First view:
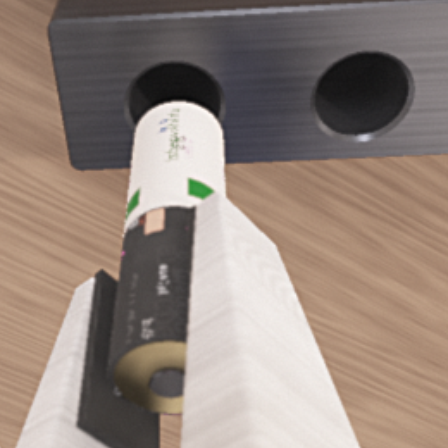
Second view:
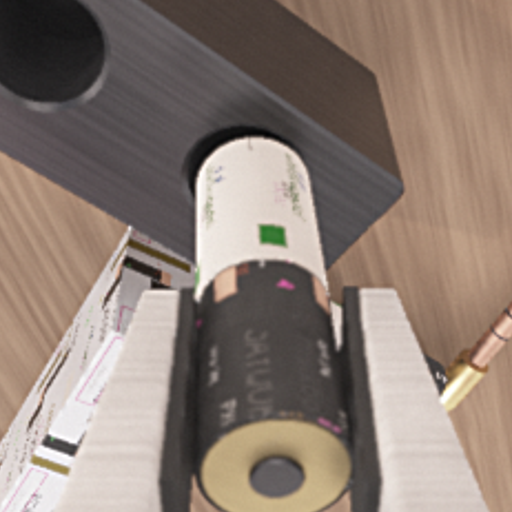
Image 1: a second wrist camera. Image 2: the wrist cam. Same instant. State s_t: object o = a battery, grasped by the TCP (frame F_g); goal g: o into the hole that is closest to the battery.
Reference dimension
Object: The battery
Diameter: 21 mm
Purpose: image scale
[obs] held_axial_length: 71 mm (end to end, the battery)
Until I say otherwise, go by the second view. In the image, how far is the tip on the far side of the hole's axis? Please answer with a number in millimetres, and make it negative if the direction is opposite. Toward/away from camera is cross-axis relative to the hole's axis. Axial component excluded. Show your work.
The second view: tip at (253, 186), hole at (244, 179)
The first view: tip at (178, 139), hole at (174, 107)
Let g be the gap along the axis, d the offset away from the second view's camera, and s the offset to the right in the second view
s ≈ 1.8 mm
In the second view it looks 1.3 mm out along the axis: 0.53 g + 0.85 d - 0.01 s = 1.3
In the first view it looks 7.5 mm out along the axis: 0.5 g - 0.66 d + 0.56 s = 7.5
Solving: g = 8.2 mm, d = -3.6 mm
=> -3.6
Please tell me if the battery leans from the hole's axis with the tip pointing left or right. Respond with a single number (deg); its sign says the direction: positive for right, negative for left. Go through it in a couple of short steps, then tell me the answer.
Tip at (253, 186)
50 mm back along its center line: (267, 366)
If it were straight, that would be at (254, 370)
The difference has a component of 13.4 px right
At about 6.88 px/mm, that's 13.4 / 6.88 = 1.9 mm
Its tail end leans asin(1.9 / 50) = 2° that way, so its tip points left
=> -2
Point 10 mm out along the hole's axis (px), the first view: (174, 128)
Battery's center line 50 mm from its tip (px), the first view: (173, 290)
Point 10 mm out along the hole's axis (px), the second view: (243, 207)
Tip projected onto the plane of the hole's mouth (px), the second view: (253, 163)
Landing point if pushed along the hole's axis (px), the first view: (178, 121)
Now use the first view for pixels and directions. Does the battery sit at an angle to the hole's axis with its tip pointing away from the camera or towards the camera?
Towards
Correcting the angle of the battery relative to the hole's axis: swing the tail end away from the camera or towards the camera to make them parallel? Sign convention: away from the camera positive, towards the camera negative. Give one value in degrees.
-2
